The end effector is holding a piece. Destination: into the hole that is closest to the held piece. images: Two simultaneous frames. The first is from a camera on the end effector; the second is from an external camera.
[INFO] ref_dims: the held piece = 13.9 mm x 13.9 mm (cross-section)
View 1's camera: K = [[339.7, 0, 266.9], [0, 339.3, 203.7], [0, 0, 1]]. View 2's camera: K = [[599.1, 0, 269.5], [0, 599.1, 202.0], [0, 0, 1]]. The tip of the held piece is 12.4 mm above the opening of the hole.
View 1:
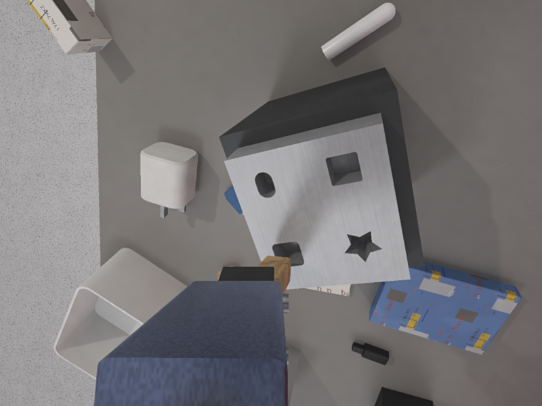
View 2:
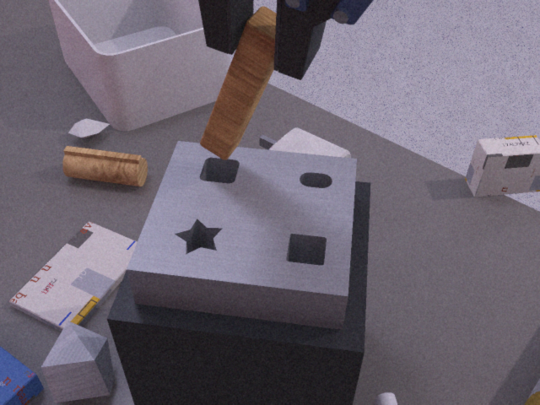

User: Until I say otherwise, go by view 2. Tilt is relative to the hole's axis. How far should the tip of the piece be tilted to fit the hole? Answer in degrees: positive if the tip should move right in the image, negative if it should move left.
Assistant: +18°

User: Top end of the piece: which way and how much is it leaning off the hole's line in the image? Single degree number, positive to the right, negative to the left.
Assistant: 18°

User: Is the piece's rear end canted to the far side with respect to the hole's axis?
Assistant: No

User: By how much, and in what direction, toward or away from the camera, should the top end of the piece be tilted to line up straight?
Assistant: 12° away from the camera

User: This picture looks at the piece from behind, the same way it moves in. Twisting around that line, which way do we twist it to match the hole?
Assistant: Counterclockwise.

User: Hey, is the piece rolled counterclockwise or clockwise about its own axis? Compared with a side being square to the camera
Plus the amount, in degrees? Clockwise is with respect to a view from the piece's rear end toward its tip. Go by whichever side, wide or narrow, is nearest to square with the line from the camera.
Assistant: 11 deg clockwise

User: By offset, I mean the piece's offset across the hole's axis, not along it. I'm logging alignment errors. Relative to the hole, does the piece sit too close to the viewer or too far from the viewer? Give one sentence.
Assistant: It sits too far from the viewer.

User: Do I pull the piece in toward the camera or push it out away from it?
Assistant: Pull it in toward the camera, 3.2 mm.

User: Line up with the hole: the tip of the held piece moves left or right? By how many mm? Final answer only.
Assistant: 0.6 mm left
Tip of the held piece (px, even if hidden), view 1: [277, 269]
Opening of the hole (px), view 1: [288, 254]
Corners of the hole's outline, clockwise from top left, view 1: [270, 244], [298, 241], [305, 265], [278, 267]
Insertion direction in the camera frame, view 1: [0.25, -0.44, 0.86]
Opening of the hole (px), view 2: [219, 170]
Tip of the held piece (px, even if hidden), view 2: [219, 143]
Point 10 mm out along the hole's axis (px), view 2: [218, 152]
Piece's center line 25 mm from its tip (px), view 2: [235, 105]
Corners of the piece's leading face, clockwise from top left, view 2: [213, 127], [238, 142], [225, 160], [199, 144]
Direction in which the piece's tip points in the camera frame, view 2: [-0.33, 0.54, 0.78]
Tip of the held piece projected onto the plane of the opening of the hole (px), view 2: [220, 165]
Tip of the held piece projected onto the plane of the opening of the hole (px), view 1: [282, 255]

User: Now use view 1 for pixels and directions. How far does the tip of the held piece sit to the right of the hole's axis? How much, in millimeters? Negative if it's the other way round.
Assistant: -2.6

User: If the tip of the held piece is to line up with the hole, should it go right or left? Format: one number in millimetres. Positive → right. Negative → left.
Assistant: 2.6

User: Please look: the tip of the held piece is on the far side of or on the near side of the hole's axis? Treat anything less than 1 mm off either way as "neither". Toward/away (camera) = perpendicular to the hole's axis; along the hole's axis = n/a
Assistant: Far side

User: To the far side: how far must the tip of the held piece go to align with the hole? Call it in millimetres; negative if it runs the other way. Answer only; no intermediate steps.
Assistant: -1.9
